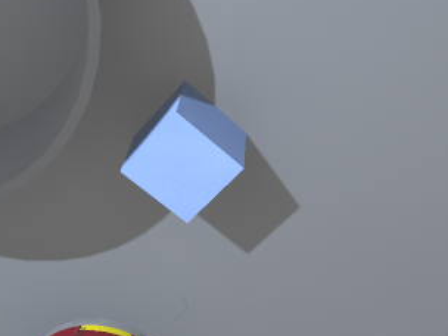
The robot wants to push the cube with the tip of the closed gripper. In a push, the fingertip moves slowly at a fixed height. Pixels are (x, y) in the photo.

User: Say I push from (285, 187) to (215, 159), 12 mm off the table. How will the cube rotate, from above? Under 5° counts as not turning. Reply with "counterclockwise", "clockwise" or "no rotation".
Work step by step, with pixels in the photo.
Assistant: In the photo, it goes mostly left.
The center of mass is at (186, 151). Projected to the push's height, it's at (187, 146).
The push's line passes through the center of mass.
Pushing left, through the center of mass, slides it with almost no turn.
Answer: no rotation
